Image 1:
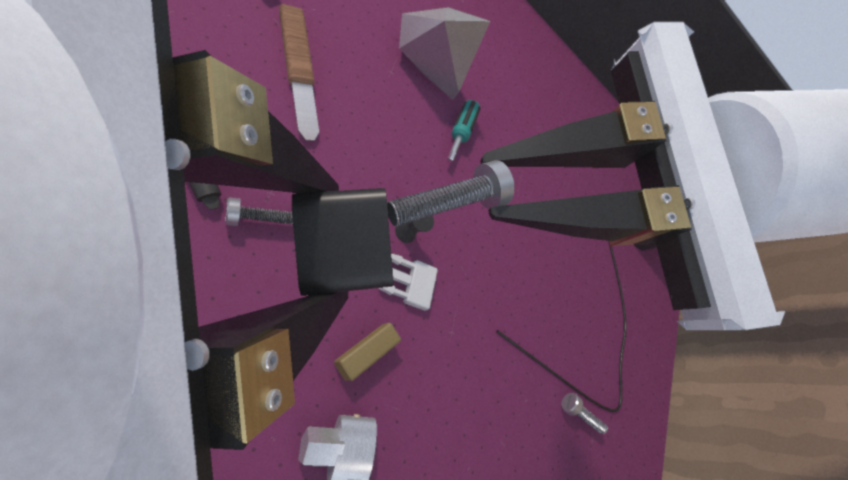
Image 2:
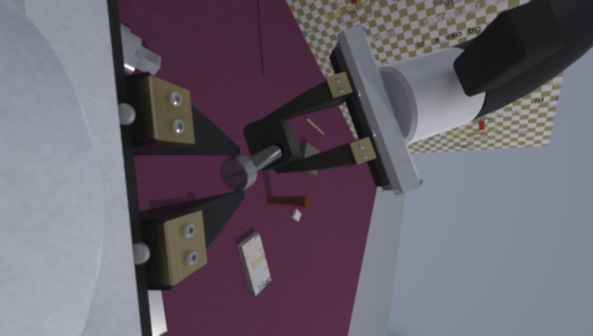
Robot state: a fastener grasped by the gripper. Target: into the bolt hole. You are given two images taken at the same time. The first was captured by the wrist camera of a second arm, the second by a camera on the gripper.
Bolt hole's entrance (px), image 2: [276, 150]
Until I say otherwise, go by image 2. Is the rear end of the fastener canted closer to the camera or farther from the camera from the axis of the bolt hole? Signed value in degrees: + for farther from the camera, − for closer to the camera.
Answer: 7
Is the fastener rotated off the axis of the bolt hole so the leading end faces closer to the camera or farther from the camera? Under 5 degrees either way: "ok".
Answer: Closer
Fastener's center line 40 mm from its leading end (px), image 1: [481, 188]
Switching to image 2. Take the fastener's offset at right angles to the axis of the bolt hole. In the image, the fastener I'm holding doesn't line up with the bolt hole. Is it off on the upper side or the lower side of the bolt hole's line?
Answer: lower
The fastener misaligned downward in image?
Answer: Yes
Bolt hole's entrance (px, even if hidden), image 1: [386, 217]
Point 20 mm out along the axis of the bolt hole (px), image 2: [267, 149]
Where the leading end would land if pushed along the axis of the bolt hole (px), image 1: [386, 214]
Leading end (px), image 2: [275, 152]
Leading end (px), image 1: [391, 214]
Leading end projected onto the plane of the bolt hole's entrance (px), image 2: [275, 152]
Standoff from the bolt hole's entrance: 2.0 mm
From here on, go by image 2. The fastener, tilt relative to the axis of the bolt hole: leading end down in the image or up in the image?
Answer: Up
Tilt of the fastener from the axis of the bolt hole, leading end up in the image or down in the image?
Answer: Up
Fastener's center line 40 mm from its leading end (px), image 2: [244, 169]
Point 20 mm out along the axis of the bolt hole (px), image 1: [440, 213]
